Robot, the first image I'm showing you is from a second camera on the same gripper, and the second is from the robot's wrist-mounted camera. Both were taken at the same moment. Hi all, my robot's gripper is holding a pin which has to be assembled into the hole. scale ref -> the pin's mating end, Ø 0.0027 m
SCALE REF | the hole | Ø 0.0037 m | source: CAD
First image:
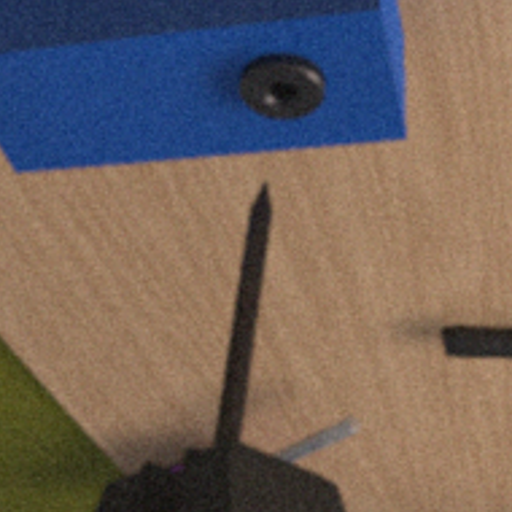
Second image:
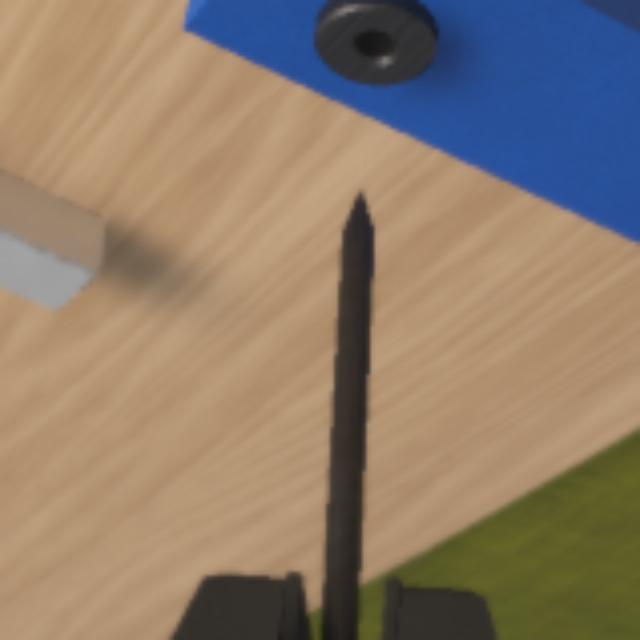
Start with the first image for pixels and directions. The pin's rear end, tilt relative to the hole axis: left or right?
Left
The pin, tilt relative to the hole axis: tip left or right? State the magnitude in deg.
3° right
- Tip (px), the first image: [265, 182]
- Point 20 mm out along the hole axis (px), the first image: [272, 225]
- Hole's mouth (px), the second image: [374, 48]
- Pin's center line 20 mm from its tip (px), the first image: [243, 330]
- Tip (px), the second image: [360, 191]
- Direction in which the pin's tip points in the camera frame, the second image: [0.02, -0.79, 0.61]
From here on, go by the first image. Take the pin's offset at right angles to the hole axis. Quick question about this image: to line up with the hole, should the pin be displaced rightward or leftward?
It should be displaced rightward.
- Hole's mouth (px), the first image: [281, 94]
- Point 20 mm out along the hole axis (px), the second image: [355, 233]
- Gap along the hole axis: 14.7 mm
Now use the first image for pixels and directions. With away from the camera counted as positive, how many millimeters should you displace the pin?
1.0 mm
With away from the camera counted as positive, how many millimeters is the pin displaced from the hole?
-1.0 mm
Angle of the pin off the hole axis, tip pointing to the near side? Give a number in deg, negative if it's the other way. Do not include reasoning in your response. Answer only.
0
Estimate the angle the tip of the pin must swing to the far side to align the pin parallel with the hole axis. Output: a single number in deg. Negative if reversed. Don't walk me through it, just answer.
0
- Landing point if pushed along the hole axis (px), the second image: [374, 60]
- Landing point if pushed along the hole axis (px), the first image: [273, 88]
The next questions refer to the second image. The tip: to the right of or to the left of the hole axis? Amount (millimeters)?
0.1 mm right
